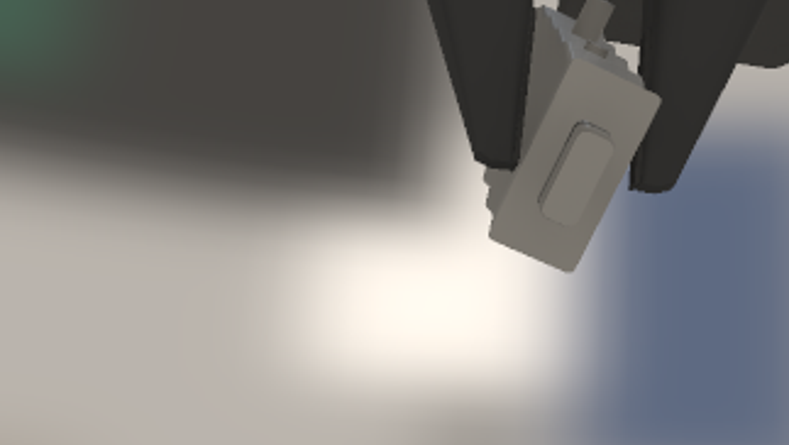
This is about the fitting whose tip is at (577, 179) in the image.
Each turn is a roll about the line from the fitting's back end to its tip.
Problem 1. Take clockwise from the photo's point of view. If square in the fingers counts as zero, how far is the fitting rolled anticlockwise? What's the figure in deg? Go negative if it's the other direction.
-15

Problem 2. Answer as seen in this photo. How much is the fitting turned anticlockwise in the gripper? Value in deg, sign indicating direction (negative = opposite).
-15

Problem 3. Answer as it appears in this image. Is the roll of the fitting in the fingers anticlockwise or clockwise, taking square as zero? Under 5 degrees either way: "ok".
Clockwise
